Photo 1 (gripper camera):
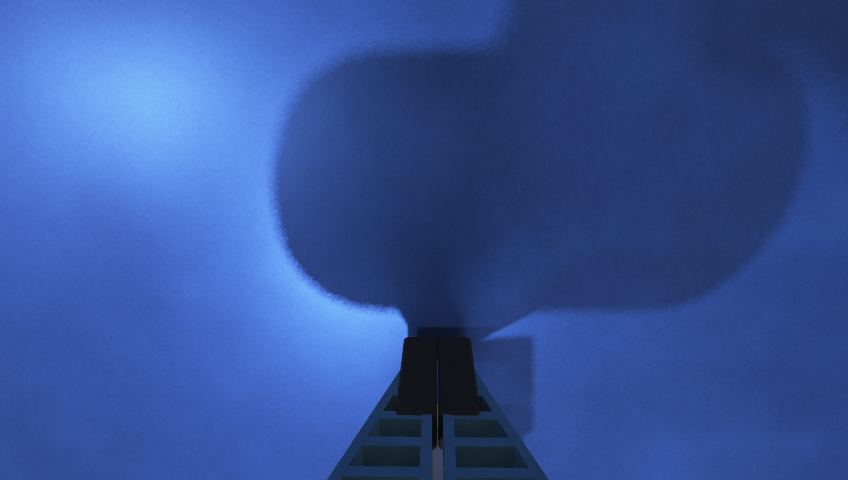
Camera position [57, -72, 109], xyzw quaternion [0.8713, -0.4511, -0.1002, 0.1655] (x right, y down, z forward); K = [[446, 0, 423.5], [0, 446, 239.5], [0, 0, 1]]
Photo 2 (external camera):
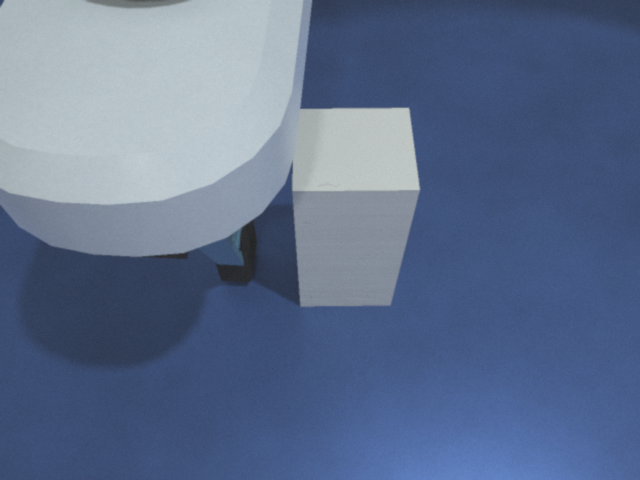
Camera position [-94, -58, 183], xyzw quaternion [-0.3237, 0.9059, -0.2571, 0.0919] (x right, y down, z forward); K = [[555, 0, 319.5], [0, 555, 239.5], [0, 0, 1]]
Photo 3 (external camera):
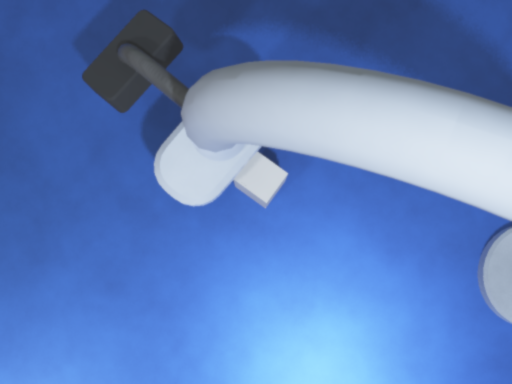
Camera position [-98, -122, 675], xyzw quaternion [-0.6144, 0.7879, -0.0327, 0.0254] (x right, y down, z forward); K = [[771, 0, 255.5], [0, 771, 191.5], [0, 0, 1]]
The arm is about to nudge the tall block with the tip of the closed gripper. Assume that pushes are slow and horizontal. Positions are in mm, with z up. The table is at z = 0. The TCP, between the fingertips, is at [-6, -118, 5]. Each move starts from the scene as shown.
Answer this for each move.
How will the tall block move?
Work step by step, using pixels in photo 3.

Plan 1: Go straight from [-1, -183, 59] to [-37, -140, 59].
Center of mass: [260, 180]
Path: [300, 121] to [260, 177]
The push is 59 mm up, and the edge of the base is 14 mm past the center of mass.
Tipping takes table friction over about 0.2, and most tables have more.
Answer: It starts to tip over.

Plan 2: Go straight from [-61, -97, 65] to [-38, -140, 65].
Center of mass: [260, 180]
Path: [213, 218] to [259, 177]
The push is 65 mm up, and the edge of the base is 15 mm past the center of mass.
Tipping takes table friction over about 0.2, and most tables have more.
Answer: It starts to tip over.
